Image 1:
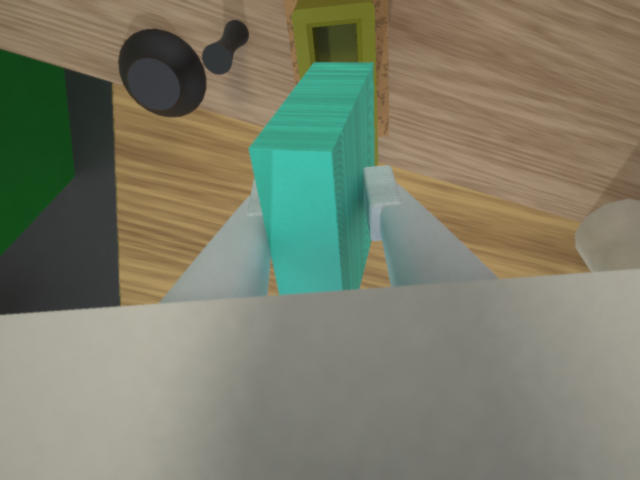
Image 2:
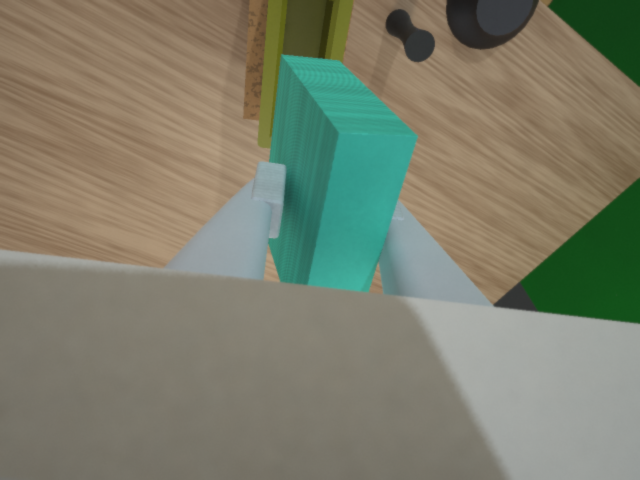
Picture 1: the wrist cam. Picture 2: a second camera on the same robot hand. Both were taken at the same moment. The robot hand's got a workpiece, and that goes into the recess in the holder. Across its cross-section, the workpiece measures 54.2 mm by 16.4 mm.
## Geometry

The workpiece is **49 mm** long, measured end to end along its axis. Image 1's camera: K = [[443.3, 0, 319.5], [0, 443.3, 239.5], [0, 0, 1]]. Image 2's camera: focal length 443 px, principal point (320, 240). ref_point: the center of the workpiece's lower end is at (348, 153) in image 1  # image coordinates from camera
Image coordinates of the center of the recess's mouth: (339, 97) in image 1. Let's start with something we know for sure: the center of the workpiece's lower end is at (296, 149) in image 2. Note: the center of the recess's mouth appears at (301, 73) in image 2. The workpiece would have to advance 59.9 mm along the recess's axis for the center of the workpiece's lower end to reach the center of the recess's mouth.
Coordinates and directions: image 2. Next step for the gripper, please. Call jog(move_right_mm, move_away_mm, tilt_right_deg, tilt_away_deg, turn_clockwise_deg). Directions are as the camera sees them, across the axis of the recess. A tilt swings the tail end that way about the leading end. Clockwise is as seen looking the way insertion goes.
jog(4.4, -3.7, -12, -2, -1)
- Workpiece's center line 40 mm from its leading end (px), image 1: (314, 234)
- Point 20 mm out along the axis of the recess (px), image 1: (338, 116)
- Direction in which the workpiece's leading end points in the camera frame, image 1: [0.24, -0.63, 0.74]
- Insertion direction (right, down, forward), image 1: [0.04, -0.62, 0.78]
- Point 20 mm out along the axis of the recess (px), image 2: (304, 90)
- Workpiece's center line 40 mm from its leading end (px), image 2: (337, 225)
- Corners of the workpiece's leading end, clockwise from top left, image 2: (280, 54), (339, 60), (308, 222), (261, 223)
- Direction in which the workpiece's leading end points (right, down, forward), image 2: [-0.28, -0.60, 0.75]
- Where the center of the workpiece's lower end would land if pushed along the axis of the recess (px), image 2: (291, 83)
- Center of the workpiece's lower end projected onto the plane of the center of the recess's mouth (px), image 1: (346, 85)
